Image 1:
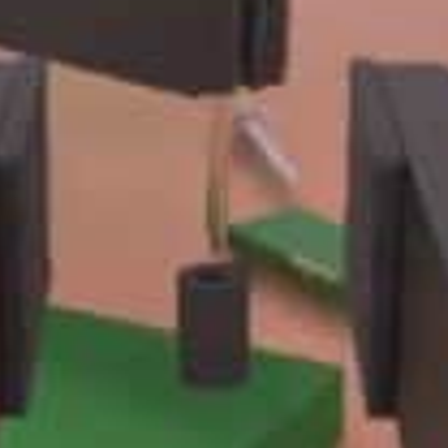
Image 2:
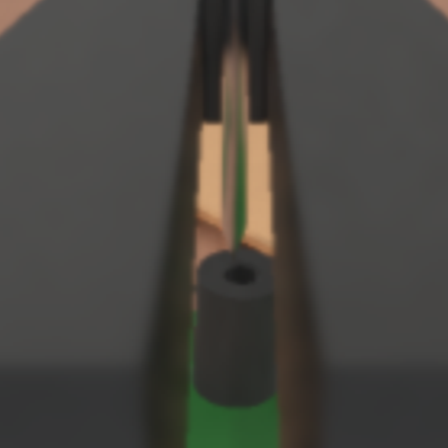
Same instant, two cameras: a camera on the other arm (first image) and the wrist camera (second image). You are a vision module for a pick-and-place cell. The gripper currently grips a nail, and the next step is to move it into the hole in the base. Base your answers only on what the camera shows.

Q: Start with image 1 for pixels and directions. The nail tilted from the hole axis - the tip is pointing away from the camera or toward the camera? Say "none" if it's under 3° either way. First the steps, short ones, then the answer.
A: Tip at (215, 256)
20 mm back along its center line: (221, 113)
If it were straight, that would be at (214, 113)
The difference has a component of 0.2 px away from the camera
At about 2.31 px/mm, that's 0.2 / 2.31 = 0.1 mm
Its upper end leans asin(0.1 / 20) = 0° that way
=> none
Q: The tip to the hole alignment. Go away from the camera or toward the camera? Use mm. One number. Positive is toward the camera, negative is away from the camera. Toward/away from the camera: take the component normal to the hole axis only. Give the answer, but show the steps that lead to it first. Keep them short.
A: Image 1: tip at (215, 256), hole at (213, 275)
Image 2: tip at (234, 259), hole at (241, 272)
Let g be the gap along the axis, d the offset away from image 1's camera, and s the offset to the right in image 1
s ≈ 0.2 mm
In image 1 it looks 2.5 mm out along the axis: 0.93 g + 0.37 d = 2.5
In image 2 it looks 1.4 mm out along the axis: 0.84 g - 0.46 d + 0.29 s = 1.4
Solving: g = 2.2 mm, d = 1.2 mm
=> 1.2
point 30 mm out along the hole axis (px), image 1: (212, 58)
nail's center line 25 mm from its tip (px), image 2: (235, 49)
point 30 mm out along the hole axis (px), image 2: (254, 24)
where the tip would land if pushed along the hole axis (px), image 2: (233, 276)
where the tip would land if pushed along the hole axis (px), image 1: (215, 272)
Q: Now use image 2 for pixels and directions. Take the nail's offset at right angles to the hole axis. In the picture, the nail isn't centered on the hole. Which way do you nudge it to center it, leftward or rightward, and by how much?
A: Rightward, 0.9 mm
